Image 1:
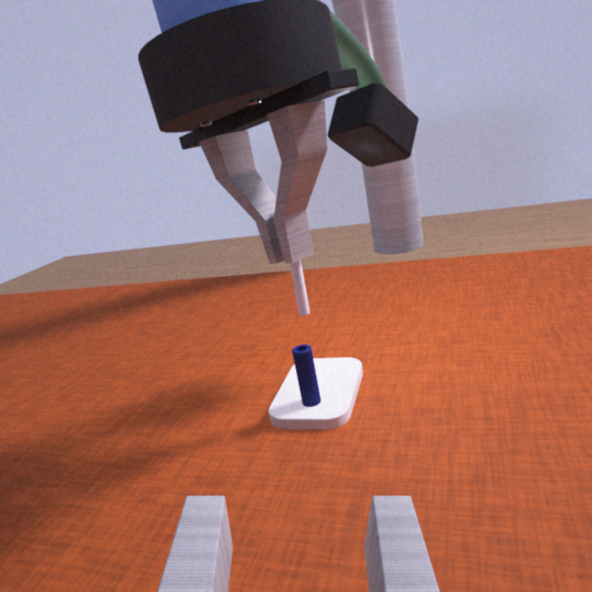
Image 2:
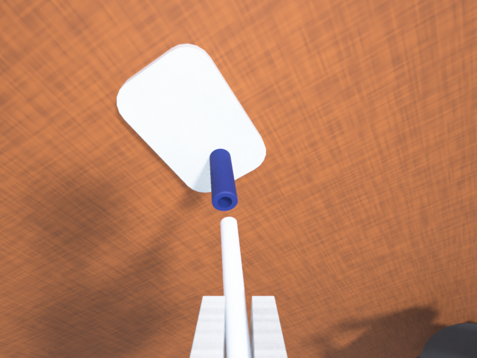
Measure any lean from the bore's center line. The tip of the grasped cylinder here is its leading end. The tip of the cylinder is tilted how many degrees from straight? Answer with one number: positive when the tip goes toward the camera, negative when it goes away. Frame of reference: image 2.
-2°
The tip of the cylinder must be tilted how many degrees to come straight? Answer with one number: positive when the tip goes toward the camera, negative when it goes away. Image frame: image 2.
+2°
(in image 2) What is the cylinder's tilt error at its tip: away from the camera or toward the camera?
The tip is off by 2° away from the camera.
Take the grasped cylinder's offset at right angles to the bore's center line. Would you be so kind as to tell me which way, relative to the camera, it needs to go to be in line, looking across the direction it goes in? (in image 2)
Away from the camera
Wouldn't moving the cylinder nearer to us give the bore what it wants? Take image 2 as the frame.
No
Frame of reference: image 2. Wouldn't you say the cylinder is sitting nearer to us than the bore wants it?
Yes
